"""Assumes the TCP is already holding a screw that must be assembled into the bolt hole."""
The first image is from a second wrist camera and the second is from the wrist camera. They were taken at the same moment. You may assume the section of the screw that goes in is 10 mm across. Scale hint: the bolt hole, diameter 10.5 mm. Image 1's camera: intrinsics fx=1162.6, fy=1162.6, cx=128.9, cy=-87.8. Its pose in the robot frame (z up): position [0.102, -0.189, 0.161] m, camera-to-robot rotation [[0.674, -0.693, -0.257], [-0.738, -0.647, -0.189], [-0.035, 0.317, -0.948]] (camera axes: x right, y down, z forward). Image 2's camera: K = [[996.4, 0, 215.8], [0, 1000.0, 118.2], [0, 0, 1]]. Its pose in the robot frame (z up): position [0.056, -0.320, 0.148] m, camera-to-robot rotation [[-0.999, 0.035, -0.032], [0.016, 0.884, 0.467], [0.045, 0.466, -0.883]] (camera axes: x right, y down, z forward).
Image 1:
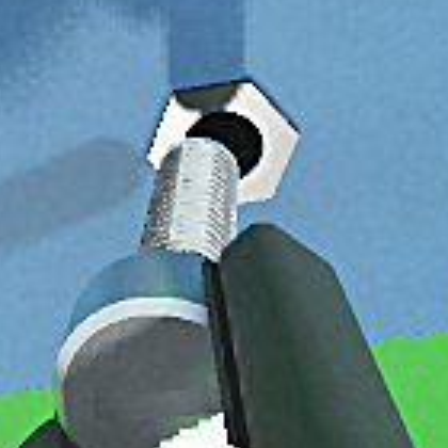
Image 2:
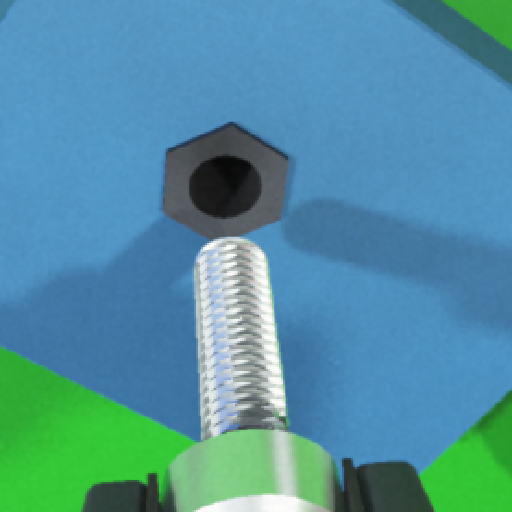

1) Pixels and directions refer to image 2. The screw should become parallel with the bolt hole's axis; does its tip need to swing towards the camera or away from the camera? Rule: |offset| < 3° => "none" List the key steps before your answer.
If it were straight, the screw would be seen about 36° from end-on
It's seen about 43° from end-on
Its rear end leans 43 - 36 = 7° away from the camera, so its tip points towards the camera
Answer: Away
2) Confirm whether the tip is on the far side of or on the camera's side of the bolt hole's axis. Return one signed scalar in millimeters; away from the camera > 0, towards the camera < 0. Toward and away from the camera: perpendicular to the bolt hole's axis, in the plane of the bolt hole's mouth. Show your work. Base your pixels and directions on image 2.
Image 2: tip at (230, 262), bolt hole at (225, 187)
Image 1: tip at (198, 173), bolt hole at (223, 147)
Let g be the gap along the axis, d the offset away from image 2's camera, and s the offset to the right in image 2
s ≈ -0.3 mm
In image 2 it looks 10.0 mm out along the axis: 0.53 g + 0.85 d = 10.0
In image 1 it looks 2.9 mm out along the axis: 0.5 g - 0.6 d + 0.63 s = 2.9
Solving: g = 11.6 mm, d = 4.5 mm
Answer: +4.5
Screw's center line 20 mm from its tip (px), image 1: (184, 262)
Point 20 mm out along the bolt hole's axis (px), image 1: (230, 237)
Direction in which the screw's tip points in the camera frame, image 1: [0.13, -0.24, 0.96]
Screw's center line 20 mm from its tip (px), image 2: (241, 380)
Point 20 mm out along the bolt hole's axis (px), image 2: (233, 272)
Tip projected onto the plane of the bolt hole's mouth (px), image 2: (225, 214)
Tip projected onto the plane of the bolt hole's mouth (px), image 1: (196, 125)
